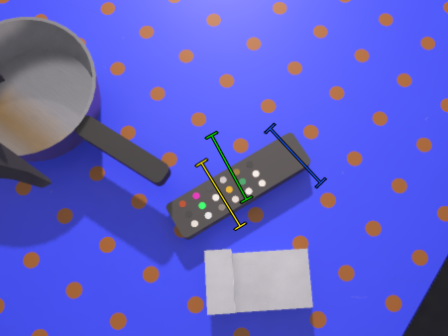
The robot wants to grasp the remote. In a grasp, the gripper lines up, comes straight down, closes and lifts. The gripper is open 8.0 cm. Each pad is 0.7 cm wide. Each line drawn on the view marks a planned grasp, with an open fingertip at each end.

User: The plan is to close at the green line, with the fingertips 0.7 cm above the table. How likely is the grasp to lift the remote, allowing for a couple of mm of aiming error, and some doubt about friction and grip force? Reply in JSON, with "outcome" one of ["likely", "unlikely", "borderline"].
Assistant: {"outcome": "unlikely"}
